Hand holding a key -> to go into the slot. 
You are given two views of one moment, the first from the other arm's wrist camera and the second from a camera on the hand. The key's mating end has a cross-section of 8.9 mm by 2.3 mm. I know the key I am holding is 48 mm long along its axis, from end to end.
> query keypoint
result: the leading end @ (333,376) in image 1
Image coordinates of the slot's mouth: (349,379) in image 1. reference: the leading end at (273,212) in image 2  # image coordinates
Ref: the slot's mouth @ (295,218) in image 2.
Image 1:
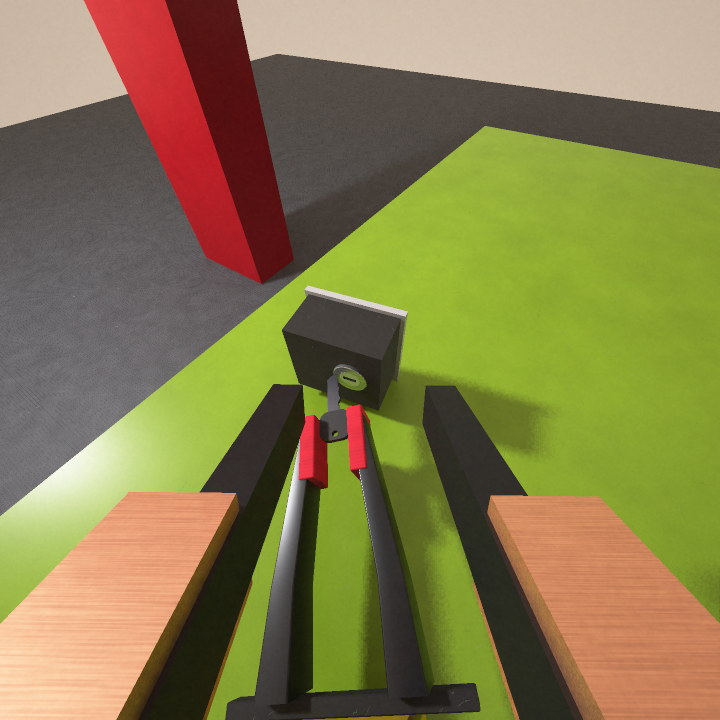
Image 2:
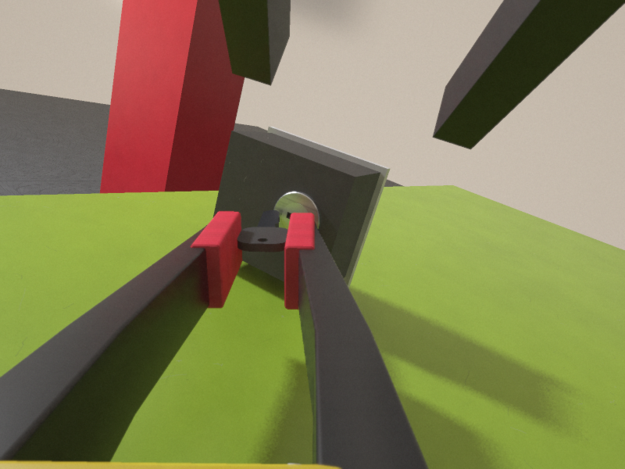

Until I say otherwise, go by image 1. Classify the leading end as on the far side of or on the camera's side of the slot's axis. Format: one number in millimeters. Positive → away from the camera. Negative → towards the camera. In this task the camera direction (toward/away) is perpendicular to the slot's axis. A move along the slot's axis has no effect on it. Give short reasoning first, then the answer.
Image 1: leading end at (333,376), slot at (349,379)
Image 2: leading end at (273,212), slot at (295,218)
Let g be the gap along the axis, d the offset away from image 1's camera, and s the offset to the right in image 1
s ≈ -10.5 mm
In image 1 it looks 3.2 mm out along the axis: 0.86 g + 0.51 d + 0.01 s = 3.2
In image 2 it looks -5.9 mm across the axis (down is positive): 0.55 d + 0.84 s = -5.9
Solving: g = 0.7 mm, d = 5.3 mm
Final answer: +5.3
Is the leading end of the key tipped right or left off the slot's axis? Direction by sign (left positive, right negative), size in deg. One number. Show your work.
Leading end at (333,376)
30 mm back along its center line: (335,414)
If it were straight, that would be at (313,411)
The difference has a component of 19.8 px right
At about 1.57 px/mm, that's 19.8 / 1.57 = 12.6 mm
Its rear end leans asin(12.6 / 30) = 25° that way, so its leading end points left
Final answer: +25
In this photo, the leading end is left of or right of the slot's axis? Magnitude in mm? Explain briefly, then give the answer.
Leading end at (333,376), slot at (349,379)
Gap along the axis ≈ 0.9 mm
Pushed straight in, it lands at (334,375)
Its miss has a component of 15.3 px left
Scale that way ≈ 1.45 px/mm
Offset = 15.3 / 1.45 = 10.6 mm
Final answer: 10.6 mm left
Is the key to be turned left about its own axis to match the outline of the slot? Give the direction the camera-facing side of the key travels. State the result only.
No
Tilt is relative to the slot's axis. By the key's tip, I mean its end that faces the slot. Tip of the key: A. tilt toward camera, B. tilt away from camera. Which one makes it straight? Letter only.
A
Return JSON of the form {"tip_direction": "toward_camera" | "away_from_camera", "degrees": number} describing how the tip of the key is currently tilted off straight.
{"tip_direction": "away_from_camera", "degrees": 10}
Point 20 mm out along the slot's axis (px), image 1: (337,402)
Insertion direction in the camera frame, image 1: [0.37, -0.75, 0.54]
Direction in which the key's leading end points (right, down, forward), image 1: [-0.08, -0.80, 0.60]
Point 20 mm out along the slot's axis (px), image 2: (273,225)
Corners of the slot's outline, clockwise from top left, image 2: (287,211), (304,219), (303,225), (286,217)
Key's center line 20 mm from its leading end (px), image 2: (269,224)
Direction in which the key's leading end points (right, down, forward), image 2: [-0.01, -0.31, 0.95]
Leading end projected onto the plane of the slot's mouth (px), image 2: (274,212)
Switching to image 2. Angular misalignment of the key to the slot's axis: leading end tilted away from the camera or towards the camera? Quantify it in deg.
23° away
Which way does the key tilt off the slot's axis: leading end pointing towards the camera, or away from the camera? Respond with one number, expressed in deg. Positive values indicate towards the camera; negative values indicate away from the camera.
-23
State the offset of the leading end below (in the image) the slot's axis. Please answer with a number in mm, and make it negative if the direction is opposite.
-5.6
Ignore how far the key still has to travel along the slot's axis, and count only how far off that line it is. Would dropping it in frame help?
Yes
